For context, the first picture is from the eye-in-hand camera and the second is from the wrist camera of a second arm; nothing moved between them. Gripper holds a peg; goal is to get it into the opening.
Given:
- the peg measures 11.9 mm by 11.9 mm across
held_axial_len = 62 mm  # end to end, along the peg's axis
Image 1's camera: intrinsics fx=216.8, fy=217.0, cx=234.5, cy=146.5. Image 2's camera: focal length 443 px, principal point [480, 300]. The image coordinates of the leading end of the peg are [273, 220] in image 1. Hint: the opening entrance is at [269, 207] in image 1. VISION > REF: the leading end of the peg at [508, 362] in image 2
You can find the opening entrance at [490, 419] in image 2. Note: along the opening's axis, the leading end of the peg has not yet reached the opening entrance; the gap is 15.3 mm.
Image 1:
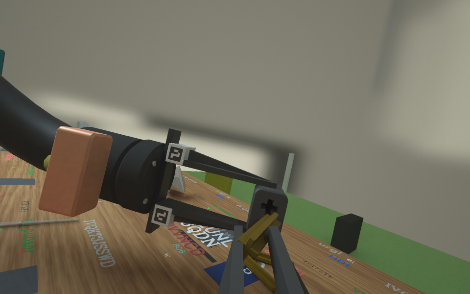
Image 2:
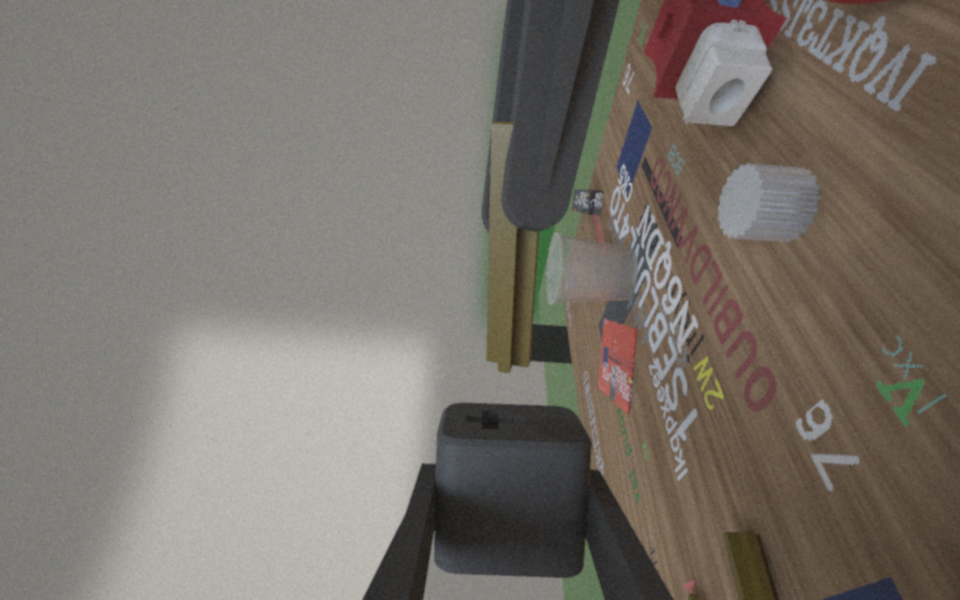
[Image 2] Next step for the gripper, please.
Swing the peg's tail end 16° away from the camera, pivoting on its tip. Turn it 15° counterclockwise, as seen from its tail end. Move the peg 4.2 mm left and 3.6 mm toward the camera. Then guide it straight in.
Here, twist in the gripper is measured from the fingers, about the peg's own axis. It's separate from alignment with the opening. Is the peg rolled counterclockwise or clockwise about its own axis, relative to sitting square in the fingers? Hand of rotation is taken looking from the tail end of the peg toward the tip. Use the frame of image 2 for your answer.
Clockwise
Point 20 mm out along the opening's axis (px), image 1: [270, 215]
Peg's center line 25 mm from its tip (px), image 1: [265, 228]
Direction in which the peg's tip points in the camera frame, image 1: [0.37, 0.09, 0.92]
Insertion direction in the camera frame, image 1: [0.12, 0.01, 0.99]
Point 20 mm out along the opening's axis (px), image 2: [493, 347]
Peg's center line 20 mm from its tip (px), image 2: [511, 295]
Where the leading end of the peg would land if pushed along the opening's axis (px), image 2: [506, 415]
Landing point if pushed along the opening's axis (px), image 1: [272, 214]
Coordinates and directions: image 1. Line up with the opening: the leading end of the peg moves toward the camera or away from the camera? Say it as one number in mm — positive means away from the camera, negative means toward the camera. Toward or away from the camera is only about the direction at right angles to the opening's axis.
-5.3
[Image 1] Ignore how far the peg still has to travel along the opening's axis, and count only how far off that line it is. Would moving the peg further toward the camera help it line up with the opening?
Yes
